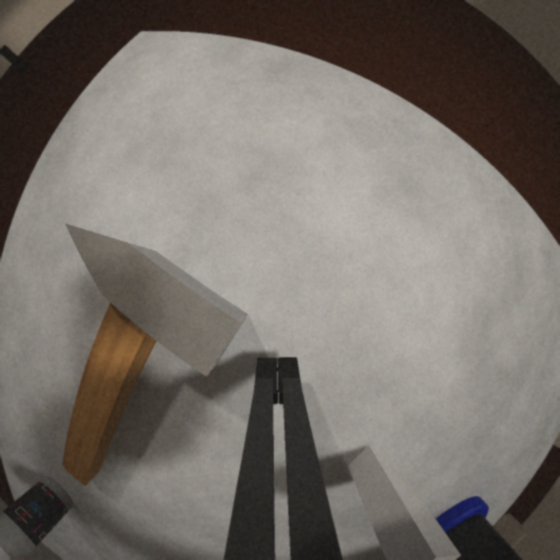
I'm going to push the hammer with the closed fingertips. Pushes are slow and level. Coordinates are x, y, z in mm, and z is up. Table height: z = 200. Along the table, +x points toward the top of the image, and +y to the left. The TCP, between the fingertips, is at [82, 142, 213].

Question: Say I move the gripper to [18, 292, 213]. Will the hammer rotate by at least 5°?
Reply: Yes.
